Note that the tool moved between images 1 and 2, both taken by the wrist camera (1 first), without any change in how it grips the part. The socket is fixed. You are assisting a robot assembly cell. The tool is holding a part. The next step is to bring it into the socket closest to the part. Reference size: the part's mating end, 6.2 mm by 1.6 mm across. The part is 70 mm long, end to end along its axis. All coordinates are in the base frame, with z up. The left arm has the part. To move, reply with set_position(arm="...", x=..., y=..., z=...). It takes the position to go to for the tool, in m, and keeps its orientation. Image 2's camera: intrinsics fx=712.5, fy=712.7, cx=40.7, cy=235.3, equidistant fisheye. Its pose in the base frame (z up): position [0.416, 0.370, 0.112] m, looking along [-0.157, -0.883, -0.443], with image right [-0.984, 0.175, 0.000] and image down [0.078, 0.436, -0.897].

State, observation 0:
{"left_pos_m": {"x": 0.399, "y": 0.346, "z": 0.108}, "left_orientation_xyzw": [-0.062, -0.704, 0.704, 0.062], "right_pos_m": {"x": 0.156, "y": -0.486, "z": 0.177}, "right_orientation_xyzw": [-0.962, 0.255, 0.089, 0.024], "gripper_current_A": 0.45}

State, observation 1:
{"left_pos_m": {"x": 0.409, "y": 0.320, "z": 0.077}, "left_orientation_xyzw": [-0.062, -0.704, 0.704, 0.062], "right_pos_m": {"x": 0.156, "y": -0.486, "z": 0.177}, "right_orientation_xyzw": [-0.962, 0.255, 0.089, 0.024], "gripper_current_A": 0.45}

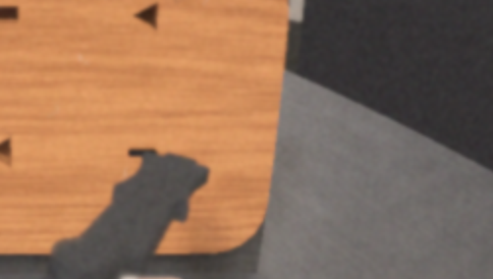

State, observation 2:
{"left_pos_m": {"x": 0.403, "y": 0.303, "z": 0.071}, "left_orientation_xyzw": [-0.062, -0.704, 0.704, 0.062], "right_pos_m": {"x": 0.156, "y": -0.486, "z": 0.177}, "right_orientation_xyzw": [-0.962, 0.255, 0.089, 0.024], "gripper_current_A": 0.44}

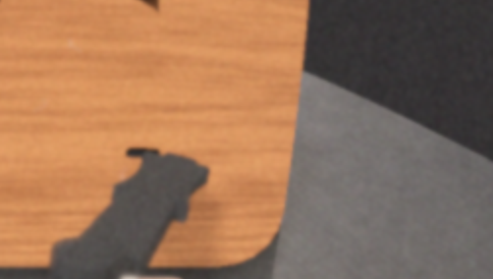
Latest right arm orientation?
[-0.962, 0.255, 0.089, 0.024]
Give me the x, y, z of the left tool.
{"x": 0.403, "y": 0.303, "z": 0.071}
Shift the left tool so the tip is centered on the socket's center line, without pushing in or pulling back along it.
set_position(arm="left", x=0.408, y=0.302, z=0.069)
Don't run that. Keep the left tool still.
set_position(arm="left", x=0.403, y=0.303, z=0.071)
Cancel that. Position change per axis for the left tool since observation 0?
{"x": 0.004, "y": -0.043, "z": -0.037}
